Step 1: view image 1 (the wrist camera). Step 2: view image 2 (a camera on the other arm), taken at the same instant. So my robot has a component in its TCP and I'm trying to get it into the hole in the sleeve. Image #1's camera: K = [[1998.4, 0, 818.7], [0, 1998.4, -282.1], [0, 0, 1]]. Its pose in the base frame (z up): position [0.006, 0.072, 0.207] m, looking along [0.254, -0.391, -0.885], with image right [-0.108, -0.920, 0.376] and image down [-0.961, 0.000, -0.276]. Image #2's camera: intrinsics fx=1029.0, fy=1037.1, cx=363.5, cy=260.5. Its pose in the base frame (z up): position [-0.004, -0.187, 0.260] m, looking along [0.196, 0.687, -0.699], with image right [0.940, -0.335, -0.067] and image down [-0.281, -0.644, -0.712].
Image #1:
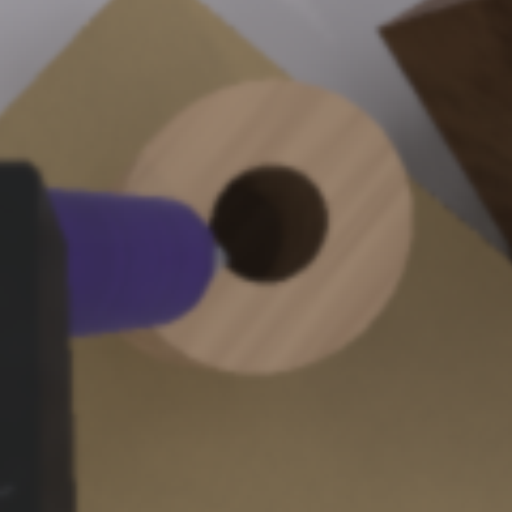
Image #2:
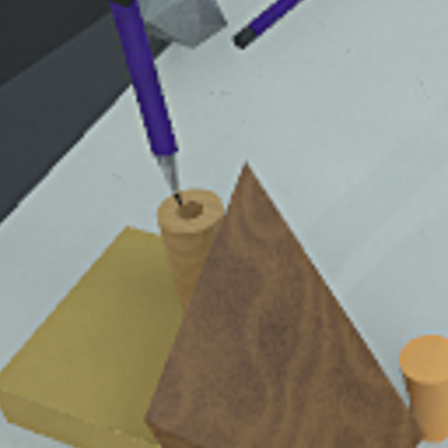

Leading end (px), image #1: (223, 259)
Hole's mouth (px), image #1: (269, 223)
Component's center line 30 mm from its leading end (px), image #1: (82, 263)
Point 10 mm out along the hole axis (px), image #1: (289, 215)
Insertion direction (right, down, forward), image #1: [-0.38, 0.28, 0.88]
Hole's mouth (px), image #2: (189, 210)
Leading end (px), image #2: (180, 205)
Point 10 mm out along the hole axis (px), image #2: (183, 185)
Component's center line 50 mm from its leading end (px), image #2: (134, 41)
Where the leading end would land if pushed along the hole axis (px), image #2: (180, 205)
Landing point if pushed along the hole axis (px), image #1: (223, 260)
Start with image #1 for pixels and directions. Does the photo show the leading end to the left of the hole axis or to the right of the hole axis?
Left
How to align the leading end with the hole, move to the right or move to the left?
Right
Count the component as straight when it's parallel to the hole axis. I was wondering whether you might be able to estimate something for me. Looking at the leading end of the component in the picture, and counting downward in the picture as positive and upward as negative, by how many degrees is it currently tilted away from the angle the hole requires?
-3°
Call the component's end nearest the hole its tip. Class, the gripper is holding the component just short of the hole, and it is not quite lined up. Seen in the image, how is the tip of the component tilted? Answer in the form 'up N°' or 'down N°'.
up 3°
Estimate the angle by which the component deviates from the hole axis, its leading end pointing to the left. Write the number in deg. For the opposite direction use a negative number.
-20
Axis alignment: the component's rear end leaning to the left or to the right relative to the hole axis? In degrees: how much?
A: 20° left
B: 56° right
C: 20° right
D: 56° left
A
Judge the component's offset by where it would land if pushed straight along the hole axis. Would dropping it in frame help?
No
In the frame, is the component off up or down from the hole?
down
